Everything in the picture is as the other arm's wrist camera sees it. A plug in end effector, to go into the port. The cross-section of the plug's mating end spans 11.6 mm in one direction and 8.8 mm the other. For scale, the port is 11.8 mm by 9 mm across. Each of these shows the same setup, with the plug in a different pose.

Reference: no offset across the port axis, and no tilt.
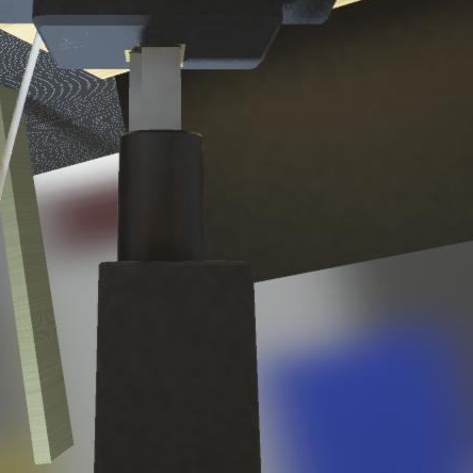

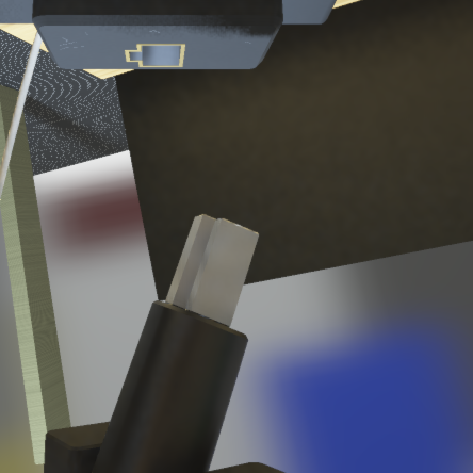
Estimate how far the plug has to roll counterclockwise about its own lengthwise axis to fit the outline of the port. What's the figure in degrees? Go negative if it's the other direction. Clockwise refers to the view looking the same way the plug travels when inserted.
12
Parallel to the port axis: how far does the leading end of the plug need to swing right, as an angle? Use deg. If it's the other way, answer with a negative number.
-20
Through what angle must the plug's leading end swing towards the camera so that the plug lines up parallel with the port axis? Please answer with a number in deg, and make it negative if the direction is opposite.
6
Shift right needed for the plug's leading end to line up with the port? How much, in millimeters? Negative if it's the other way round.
-11.3
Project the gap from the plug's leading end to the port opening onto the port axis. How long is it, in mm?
30.0 mm

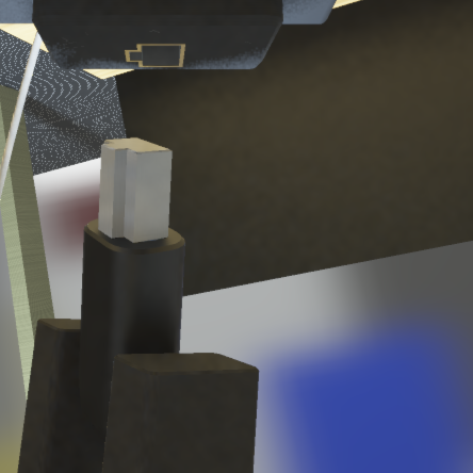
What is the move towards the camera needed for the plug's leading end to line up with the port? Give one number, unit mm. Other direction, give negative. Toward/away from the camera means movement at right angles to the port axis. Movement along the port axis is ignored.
-2.1
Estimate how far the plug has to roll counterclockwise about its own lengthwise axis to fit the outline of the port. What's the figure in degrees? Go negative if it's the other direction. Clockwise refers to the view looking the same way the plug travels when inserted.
32
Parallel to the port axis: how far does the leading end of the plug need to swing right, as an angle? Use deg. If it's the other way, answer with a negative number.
-2
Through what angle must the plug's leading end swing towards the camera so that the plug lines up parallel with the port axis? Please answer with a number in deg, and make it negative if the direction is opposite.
-21
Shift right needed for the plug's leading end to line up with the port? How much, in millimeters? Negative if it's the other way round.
4.1
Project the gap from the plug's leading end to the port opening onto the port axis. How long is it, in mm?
16.4 mm

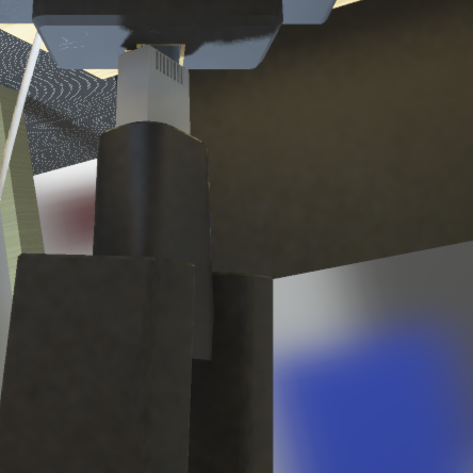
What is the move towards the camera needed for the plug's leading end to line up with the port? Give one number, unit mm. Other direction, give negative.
-1.9
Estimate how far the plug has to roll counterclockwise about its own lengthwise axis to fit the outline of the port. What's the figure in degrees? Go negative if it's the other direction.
-38
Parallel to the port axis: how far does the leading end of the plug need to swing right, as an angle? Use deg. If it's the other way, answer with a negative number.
0
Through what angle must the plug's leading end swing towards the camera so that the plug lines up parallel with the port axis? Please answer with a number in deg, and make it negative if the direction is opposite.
11
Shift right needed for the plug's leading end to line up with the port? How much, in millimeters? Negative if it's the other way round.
1.2
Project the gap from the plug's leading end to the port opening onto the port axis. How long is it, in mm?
1.8 mm
